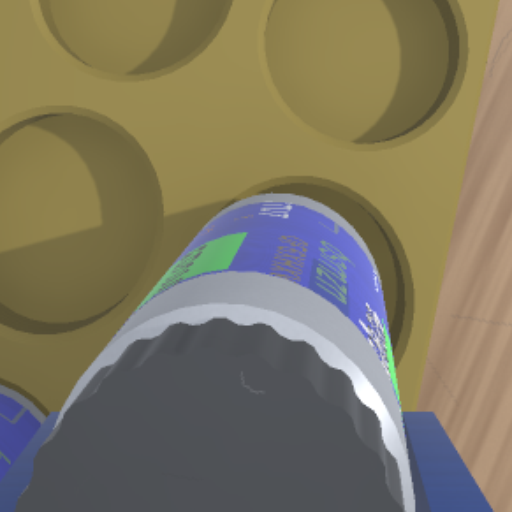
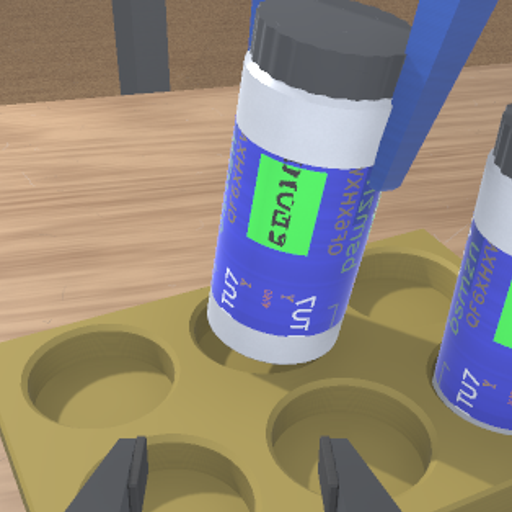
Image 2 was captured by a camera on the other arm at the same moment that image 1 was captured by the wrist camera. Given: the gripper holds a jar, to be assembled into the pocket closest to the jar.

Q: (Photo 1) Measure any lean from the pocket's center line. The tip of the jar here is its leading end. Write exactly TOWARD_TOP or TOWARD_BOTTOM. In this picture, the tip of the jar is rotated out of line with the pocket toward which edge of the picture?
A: TOWARD_TOP
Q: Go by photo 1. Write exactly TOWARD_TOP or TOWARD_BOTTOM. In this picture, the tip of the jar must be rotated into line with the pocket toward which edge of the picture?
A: TOWARD_BOTTOM
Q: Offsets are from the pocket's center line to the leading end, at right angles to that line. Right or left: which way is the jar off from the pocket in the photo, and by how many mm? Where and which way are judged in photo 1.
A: Left, 5.3 mm
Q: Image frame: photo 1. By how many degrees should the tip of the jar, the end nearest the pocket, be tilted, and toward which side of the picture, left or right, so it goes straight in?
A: 6° to the left
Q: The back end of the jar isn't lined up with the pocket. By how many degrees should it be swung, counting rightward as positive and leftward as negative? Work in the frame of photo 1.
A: +6°
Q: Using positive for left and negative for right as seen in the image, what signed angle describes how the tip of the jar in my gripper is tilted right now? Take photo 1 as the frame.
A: -6°
